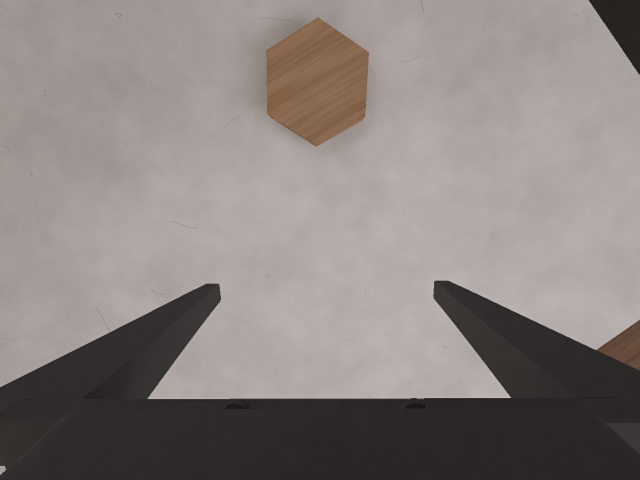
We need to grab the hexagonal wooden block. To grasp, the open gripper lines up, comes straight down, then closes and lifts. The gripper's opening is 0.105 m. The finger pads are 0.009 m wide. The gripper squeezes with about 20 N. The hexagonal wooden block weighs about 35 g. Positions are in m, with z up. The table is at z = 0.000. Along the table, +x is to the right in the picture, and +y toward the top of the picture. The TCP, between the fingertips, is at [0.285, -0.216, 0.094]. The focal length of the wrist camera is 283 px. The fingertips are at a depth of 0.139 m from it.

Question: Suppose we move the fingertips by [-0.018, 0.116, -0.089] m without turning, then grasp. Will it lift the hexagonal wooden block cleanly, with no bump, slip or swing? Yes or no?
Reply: Yes

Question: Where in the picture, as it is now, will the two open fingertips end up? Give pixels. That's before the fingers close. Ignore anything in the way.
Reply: [228, 89] and [375, 85]
